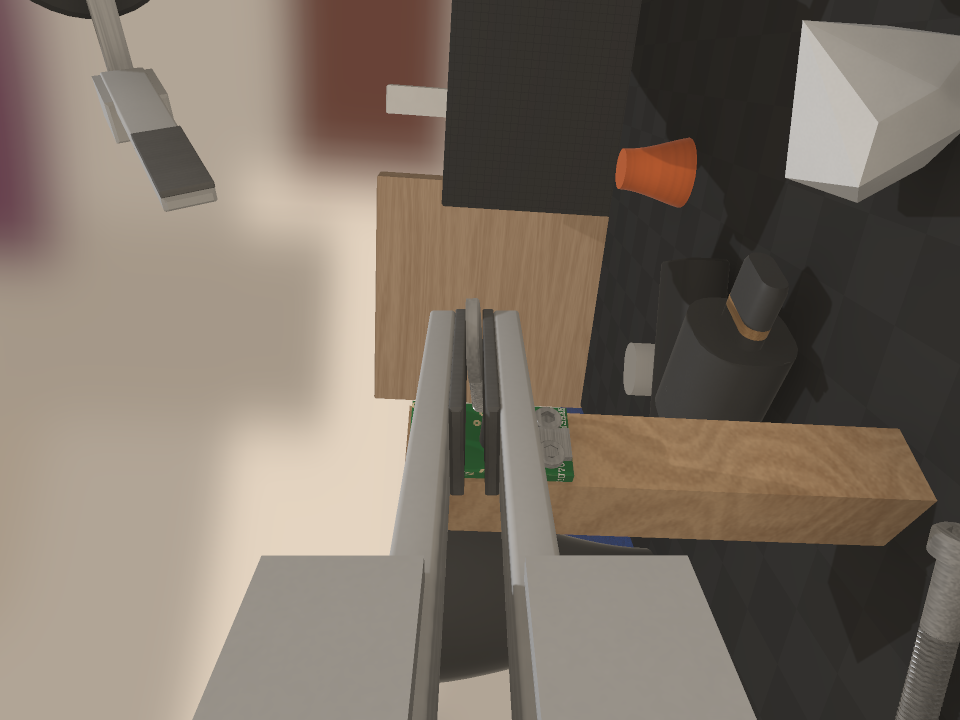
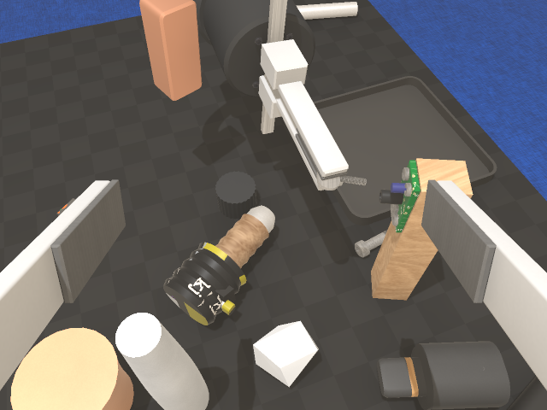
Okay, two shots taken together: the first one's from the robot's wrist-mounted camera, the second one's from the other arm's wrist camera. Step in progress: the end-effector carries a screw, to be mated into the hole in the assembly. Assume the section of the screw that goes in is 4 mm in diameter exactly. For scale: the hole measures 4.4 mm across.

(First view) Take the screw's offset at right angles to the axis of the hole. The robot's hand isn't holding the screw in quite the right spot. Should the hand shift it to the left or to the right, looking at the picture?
It should shift it to the right.
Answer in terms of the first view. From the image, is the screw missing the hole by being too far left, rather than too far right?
Yes
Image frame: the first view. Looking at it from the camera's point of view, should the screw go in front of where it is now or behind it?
behind
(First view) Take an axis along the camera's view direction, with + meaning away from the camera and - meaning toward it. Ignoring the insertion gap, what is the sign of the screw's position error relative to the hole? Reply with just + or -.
-
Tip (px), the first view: (481, 405)
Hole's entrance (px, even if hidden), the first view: (500, 411)
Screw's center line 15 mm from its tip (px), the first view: (476, 359)
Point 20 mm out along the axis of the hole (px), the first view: (510, 353)
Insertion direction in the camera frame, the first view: [-0.08, 0.67, 0.74]
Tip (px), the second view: (365, 182)
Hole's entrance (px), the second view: (380, 196)
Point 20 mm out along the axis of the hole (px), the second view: (343, 194)
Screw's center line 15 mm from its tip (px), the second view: (338, 178)
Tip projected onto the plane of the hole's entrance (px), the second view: (381, 183)
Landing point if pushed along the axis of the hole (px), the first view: (478, 429)
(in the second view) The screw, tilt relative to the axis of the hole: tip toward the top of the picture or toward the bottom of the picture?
Down
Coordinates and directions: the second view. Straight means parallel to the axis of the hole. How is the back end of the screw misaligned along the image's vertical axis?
Tilted up
